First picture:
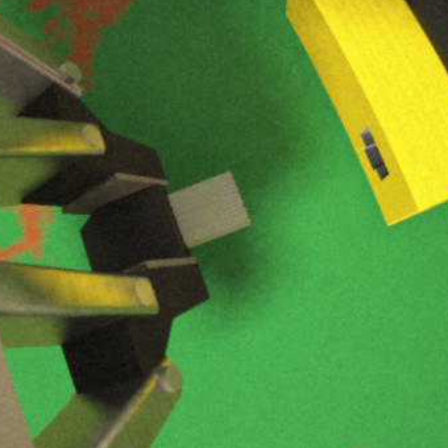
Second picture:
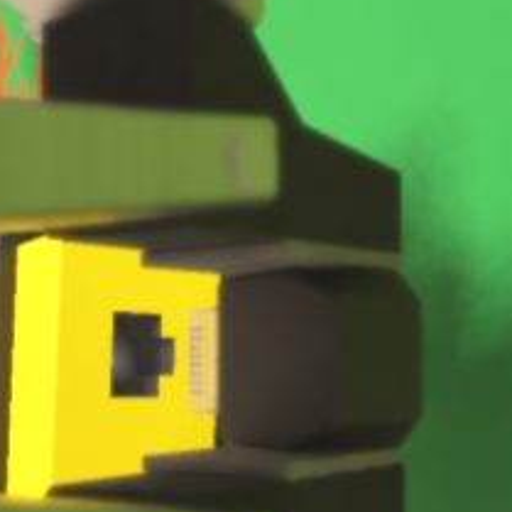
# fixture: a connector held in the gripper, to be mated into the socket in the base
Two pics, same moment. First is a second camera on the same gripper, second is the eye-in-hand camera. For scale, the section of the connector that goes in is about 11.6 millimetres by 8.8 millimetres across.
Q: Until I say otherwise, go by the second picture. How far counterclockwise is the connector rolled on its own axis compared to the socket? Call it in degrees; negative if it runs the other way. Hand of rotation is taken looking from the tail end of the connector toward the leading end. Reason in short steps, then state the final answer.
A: Across its leading end, its midline runs from (213, 310) to (214, 410)
Matched to the socket, that would run from (215, 310) to (212, 410)
So it's rolled about 3° counterclockwise
Answer: +3

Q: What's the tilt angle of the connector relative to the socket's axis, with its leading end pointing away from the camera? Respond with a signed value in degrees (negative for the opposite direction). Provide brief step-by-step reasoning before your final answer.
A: If it were straight, the connector would be seen about 24° from end-on
It's seen about 24° from end-on
Its tail end leans 24 - 24 = 0°
Answer: 0

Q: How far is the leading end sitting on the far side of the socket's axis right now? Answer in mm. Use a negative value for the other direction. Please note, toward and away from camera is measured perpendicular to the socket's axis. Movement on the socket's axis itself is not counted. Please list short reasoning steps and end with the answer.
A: The second picture: leading end at (213, 360), socket at (136, 355)
The first picture: leading end at (240, 198), socket at (374, 153)
Let g be the gap along the axis, d the offset away from the second picture's camera, and s the offset downward in the second picture
s ≈ 0.9 mm
In the second picture it looks 8.8 mm out along the axis: 0.34 g + 0.94 d - 0.01 s = 8.8
In the first picture it looks 30.8 mm out along the axis: 0.94 g + 0.33 d + 0.08 s = 30.8
Solving: g = 33.7 mm, d = -2.8 mm
Answer: -2.8
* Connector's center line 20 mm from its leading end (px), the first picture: (156, 230)
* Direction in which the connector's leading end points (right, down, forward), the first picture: [0.93, -0.36, -0.11]
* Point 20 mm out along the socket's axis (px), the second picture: (190, 353)
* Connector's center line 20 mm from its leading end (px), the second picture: (295, 359)
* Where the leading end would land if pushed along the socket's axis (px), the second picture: (116, 362)
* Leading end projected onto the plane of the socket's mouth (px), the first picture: (375, 145)

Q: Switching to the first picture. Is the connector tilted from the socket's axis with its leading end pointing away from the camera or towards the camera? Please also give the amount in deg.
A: 0°
